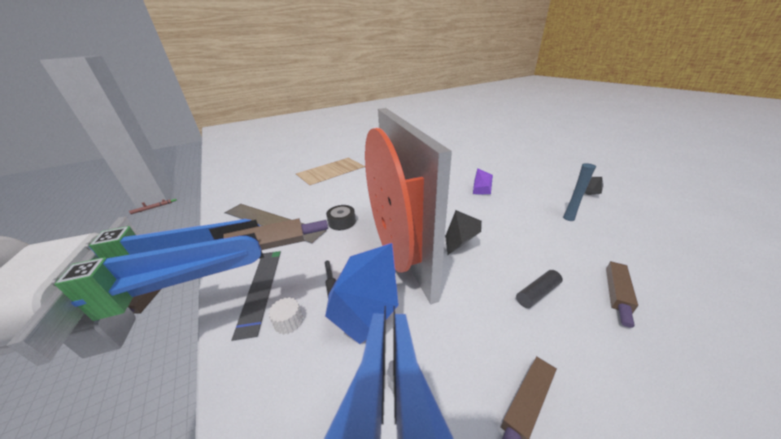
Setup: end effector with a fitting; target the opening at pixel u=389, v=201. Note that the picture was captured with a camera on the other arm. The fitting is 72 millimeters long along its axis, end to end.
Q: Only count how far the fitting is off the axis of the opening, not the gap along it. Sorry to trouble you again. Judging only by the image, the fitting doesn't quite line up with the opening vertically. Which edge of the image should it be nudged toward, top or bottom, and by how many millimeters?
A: Top, 7.9 mm

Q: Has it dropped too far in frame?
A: Yes

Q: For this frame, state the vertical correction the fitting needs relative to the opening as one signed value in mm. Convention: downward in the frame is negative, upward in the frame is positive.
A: +7.9 mm
